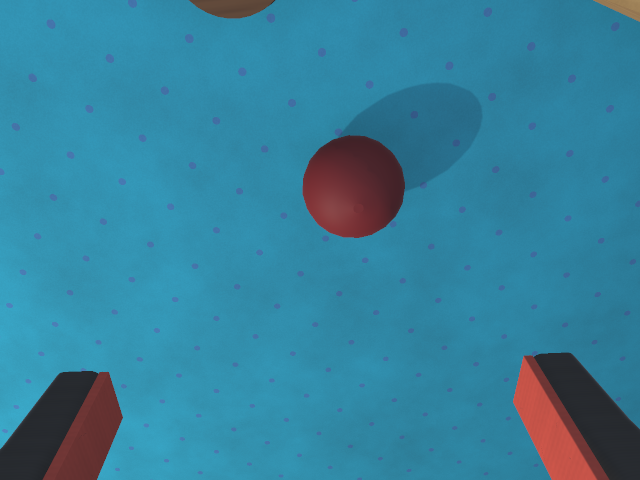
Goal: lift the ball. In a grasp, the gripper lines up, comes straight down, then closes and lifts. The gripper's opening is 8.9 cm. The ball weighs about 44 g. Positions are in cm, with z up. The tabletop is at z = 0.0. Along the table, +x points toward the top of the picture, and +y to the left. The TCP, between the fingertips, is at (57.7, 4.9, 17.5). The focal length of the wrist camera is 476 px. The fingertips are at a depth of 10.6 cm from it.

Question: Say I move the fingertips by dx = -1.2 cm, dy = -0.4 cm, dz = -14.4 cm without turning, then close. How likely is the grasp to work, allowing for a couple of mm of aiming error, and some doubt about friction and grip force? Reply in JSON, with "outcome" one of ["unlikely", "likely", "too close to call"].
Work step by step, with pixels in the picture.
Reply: Open fingertips: (230, 194) and (408, 188)
Their height above the table: 3.1 cm
Way in: clear.
The fingers overlap it by 2.1 cm from their tips.
Width at the pads: 5.0 cm
Once gripped, the pads press on it about 10° from head-on.
Weight: about 44 g
Center of mass: (353, 187), 0.1 cm horizontally from the middle of where it's gripped
The pads can hold that.
Answer: {"outcome": "likely"}

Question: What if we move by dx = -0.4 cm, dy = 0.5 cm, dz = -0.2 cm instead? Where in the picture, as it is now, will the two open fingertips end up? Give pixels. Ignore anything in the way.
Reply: (101, 401) and (487, 386)

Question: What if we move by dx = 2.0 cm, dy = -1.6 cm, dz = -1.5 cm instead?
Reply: (193, 279) and (579, 265)

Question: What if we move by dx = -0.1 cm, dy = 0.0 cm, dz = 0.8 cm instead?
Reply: (104, 424) and (530, 407)

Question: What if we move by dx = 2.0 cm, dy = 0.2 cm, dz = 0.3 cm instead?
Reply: (79, 329) and (532, 312)

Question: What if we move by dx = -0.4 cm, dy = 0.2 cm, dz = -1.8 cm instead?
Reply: (137, 354) and (480, 341)

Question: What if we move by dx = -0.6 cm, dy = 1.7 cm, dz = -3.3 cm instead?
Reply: (100, 322) and (409, 310)
